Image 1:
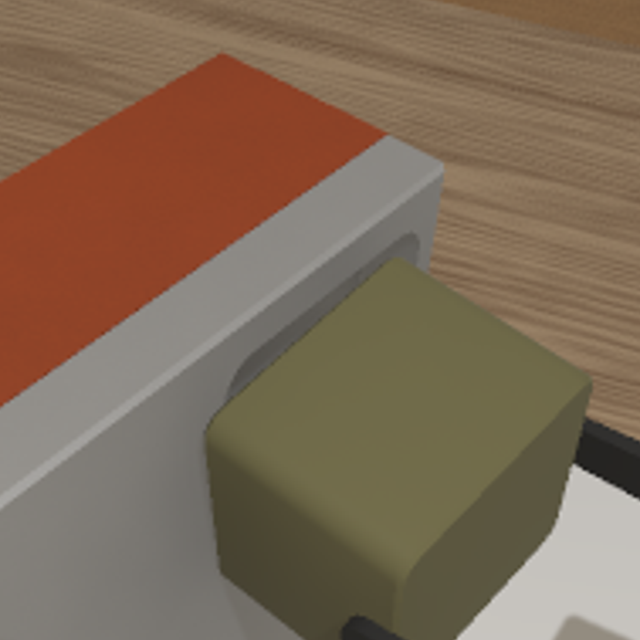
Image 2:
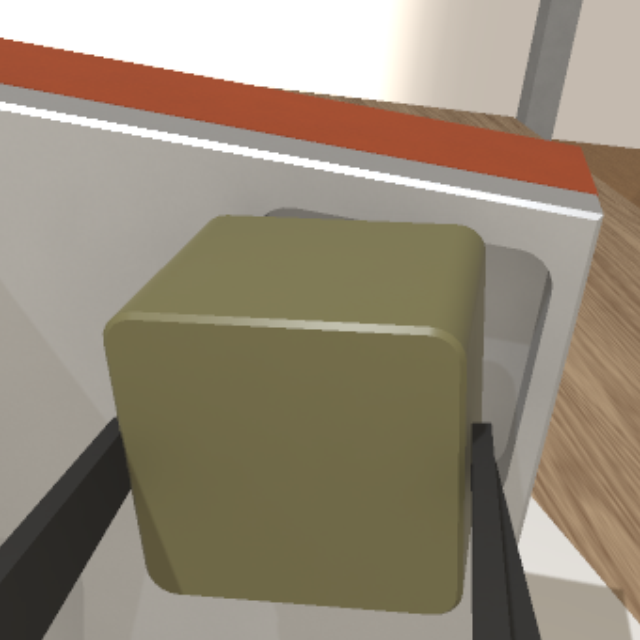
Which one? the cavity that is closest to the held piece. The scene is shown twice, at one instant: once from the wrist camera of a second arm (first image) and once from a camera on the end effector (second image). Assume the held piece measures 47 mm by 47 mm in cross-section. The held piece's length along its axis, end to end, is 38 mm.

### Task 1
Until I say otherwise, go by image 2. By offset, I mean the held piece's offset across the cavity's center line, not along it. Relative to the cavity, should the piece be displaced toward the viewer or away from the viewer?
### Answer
Away from the viewer
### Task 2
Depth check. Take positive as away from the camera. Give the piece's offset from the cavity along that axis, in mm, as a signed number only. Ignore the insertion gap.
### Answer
-2.5
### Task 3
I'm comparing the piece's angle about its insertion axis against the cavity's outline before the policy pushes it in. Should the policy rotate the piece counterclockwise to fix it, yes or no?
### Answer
No.
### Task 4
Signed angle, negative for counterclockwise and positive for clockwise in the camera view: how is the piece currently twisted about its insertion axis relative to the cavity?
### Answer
-9°
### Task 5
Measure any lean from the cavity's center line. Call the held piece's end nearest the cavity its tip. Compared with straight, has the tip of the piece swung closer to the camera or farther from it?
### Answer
closer
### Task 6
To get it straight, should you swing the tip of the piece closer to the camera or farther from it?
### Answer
farther
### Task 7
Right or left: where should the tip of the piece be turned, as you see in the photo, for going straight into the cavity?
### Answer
left
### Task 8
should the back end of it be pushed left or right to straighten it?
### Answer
right
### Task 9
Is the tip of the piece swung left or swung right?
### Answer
It's swung right.
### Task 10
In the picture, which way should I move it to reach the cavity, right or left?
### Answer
right
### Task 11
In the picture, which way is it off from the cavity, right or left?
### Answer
left
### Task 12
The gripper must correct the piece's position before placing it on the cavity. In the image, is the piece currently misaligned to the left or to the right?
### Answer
To the left
